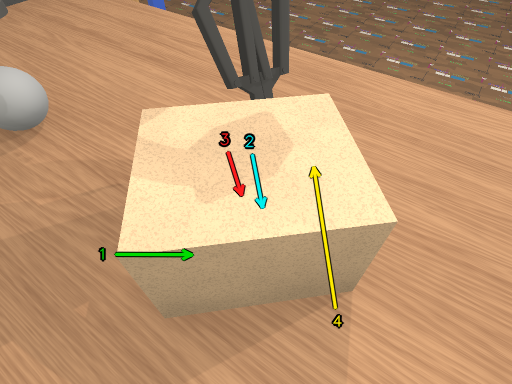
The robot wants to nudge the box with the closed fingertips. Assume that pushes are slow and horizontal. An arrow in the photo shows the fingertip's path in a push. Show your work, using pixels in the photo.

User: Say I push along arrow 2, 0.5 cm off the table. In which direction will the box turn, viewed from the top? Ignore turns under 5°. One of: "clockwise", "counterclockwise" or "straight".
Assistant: Center of mass: (249, 202)
Path: (252, 155) to (262, 206)
Looking along the push, its line passes 1.2 cm left of the center of mass.
Pushing on the left turns it clockwise.
Answer: clockwise
